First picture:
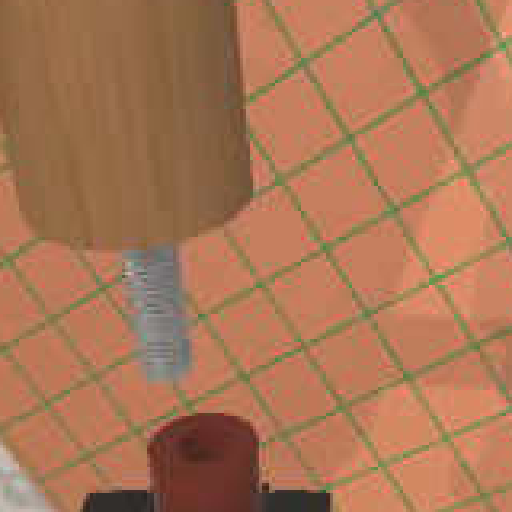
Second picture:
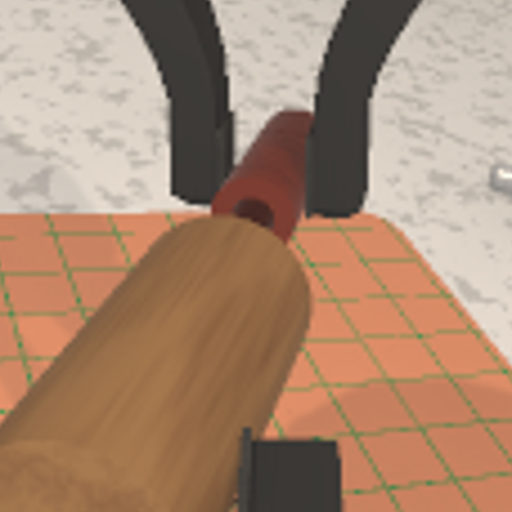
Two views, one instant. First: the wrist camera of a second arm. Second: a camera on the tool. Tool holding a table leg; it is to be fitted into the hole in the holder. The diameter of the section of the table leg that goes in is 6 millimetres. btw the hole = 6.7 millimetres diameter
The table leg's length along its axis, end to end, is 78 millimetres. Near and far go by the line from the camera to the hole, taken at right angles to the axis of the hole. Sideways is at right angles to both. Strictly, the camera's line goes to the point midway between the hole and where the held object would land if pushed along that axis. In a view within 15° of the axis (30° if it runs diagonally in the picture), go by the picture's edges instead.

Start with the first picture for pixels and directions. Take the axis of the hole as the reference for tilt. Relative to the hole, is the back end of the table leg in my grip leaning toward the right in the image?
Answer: No
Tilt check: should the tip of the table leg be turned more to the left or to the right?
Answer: left
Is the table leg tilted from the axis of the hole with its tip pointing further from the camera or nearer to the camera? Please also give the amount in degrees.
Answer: further, 5°
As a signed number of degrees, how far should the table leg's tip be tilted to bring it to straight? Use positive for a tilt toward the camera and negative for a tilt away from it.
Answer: +5°
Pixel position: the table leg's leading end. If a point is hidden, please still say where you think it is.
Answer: [167, 367]
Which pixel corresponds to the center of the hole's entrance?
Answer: [203, 444]
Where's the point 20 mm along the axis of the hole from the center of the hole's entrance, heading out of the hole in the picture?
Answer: [190, 295]
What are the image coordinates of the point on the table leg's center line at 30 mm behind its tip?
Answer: [126, 112]
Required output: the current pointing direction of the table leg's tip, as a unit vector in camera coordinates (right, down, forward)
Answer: [0.02, 0.84, 0.54]
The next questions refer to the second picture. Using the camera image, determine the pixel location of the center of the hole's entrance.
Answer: [252, 218]
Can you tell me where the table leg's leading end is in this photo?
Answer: [256, 246]
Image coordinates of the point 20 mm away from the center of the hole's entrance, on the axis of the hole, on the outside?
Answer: [219, 274]
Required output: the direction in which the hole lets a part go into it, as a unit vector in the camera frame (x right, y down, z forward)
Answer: [0.20, -0.34, 0.92]
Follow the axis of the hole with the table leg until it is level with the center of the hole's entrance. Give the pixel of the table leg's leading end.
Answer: [273, 216]
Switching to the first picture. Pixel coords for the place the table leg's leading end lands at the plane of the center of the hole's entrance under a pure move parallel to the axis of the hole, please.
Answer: [176, 447]
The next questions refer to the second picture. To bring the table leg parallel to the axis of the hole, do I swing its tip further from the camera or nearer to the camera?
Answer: nearer
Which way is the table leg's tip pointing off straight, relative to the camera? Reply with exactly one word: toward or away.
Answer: away
